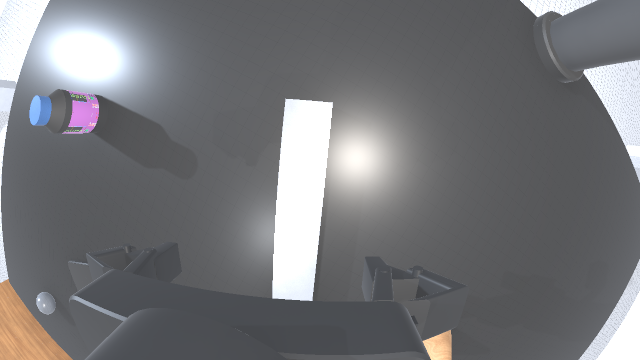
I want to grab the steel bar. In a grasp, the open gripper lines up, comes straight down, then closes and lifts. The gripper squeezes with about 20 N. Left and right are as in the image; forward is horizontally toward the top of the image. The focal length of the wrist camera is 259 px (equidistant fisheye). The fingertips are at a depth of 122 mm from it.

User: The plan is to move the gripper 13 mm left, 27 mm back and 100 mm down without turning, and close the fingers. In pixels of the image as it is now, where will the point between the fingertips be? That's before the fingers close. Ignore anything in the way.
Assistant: (276, 243)

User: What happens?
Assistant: It's held firmly, and lifts cleanly.
